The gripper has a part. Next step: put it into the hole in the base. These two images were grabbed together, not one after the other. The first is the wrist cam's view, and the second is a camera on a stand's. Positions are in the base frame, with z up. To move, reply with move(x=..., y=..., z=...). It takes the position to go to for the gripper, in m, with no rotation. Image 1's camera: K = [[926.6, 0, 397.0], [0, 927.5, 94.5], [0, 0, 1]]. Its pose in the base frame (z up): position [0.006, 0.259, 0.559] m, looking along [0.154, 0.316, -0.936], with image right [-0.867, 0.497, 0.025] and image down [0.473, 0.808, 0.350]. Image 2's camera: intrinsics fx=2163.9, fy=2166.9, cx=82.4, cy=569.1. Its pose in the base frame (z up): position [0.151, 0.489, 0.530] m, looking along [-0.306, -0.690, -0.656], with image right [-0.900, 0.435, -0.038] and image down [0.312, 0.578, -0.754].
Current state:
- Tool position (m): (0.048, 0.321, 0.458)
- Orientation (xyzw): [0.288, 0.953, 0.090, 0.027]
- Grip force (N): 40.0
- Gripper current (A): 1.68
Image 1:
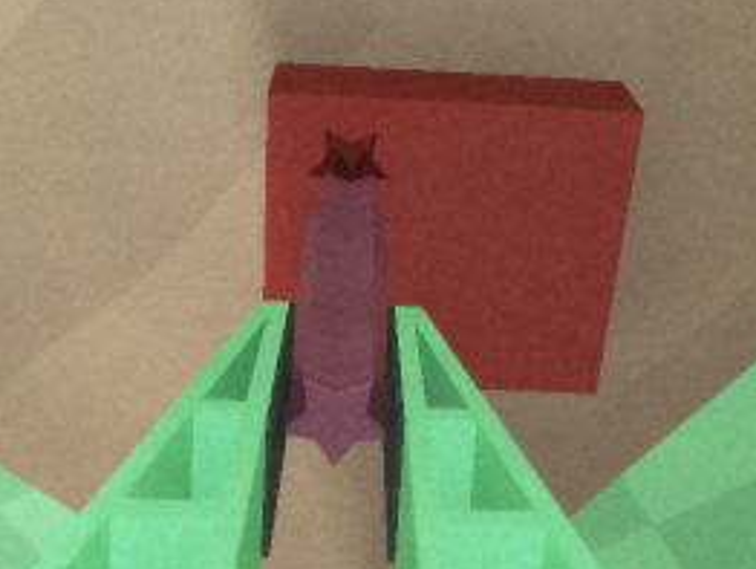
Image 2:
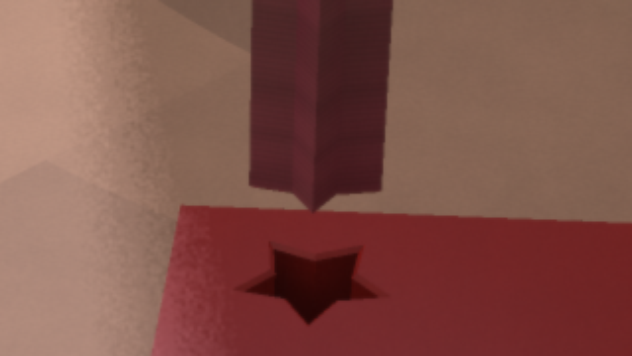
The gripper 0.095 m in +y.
move(x=0.048, y=0.416, z=0.458)
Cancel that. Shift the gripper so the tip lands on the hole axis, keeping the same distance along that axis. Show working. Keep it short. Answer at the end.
Now at (0.048, 0.321, 0.458)
Move by (-0.001, -0.001, 0.000)
x: 0.048 - 0.001 = 0.047
y: 0.321 - 0.001 = 0.320
z: 0.458 + 0.000 = 0.458
Answer: move(x=0.047, y=0.320, z=0.458)
